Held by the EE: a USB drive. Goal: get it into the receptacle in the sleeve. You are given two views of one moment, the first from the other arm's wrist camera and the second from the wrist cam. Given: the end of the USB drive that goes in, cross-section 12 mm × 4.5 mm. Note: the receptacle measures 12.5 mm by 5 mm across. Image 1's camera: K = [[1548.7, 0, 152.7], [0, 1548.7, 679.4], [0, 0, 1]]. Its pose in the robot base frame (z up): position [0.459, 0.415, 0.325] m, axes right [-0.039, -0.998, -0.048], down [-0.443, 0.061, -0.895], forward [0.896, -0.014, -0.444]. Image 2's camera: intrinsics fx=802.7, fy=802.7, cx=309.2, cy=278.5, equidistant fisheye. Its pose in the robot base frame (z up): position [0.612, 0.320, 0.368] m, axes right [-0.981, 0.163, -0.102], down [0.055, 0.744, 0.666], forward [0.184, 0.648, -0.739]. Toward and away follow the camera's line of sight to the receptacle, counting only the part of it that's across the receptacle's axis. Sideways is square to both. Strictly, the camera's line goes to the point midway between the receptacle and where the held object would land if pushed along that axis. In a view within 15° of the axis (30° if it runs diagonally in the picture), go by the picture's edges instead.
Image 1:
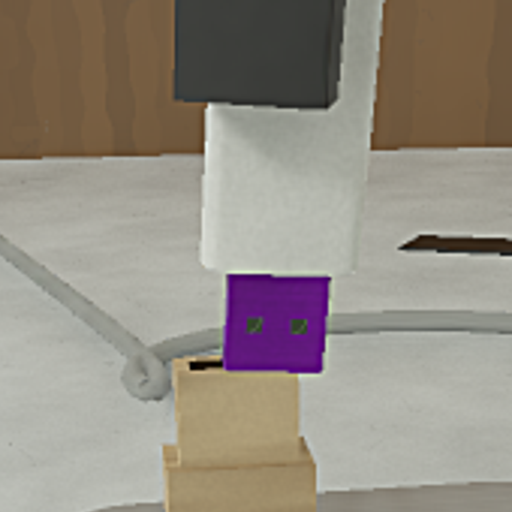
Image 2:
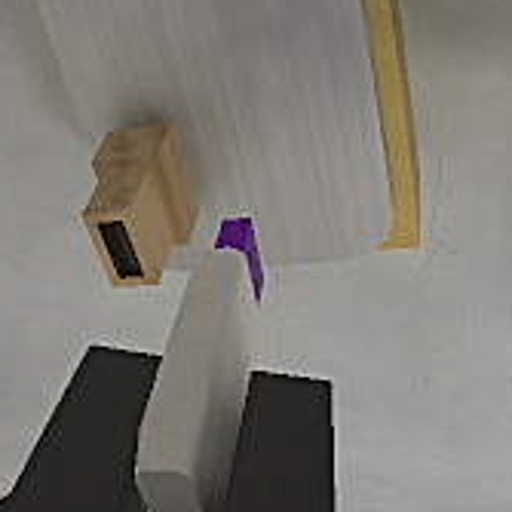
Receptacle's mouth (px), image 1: (234, 363)
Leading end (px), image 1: (271, 367)
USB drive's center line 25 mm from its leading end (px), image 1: (286, 153)
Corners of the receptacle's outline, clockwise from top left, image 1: (187, 361), (277, 355), (282, 364), (190, 370)
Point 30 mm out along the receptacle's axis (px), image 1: (228, 132)
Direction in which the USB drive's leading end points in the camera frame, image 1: [-0.03, 0.88, 0.47]
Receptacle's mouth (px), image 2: (120, 250)
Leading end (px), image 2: (244, 250)
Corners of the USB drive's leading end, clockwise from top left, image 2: (222, 218), (251, 216), (264, 280), (237, 281)
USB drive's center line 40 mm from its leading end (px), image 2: (194, 446)
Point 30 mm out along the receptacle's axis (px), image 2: (66, 383)
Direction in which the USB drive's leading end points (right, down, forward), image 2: [0.09, -0.60, 0.79]
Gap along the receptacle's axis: 5.5 mm
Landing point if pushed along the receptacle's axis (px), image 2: (249, 228)
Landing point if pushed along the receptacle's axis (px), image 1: (272, 411)
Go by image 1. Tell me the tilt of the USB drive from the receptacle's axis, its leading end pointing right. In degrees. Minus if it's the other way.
-5
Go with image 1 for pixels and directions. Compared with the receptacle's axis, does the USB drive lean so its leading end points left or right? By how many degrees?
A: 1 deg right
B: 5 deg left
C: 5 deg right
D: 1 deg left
B
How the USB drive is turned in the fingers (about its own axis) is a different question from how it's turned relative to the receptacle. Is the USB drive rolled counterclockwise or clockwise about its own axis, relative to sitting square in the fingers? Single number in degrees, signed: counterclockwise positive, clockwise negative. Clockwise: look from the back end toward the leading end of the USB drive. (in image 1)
14
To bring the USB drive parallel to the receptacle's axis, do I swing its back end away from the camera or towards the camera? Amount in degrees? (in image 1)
Away, 1 deg
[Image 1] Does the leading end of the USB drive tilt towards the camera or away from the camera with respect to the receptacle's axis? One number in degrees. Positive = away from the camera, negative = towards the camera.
1
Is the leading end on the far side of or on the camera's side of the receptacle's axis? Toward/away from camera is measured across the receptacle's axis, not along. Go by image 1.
Camera's side
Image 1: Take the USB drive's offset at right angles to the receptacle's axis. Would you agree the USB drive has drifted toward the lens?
Yes
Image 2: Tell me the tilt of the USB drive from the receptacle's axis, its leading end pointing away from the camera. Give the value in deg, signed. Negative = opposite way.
5
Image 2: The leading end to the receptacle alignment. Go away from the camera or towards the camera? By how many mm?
Away, 14.0 mm
